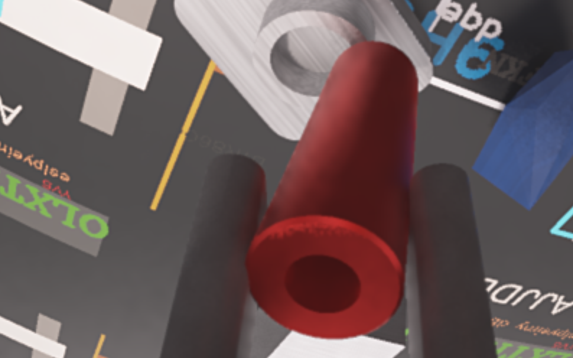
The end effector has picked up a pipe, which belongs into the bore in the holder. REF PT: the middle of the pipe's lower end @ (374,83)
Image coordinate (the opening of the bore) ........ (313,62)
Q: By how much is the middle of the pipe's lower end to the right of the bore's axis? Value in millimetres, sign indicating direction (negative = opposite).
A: 16.1

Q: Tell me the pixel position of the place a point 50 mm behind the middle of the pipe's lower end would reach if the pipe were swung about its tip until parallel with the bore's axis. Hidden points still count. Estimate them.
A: (367,238)

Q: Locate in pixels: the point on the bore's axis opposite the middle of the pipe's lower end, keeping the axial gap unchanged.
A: (309,80)

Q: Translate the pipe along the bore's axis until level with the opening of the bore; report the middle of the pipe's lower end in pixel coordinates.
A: (374,65)

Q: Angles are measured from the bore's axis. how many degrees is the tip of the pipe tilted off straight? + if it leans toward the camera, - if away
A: -17°

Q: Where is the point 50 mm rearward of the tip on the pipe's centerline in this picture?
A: (350,177)

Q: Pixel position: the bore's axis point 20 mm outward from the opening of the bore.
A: (304,111)

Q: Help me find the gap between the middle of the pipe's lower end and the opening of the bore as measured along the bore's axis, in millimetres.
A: 7.8 mm

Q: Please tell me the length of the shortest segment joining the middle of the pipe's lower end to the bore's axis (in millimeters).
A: 16.2 mm
